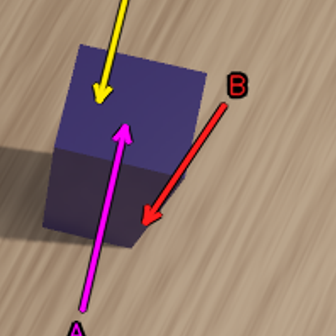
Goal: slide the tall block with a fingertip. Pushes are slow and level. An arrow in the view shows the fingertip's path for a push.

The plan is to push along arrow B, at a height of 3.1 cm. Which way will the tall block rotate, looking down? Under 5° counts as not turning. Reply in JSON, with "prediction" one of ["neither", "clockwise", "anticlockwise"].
{"prediction": "clockwise"}
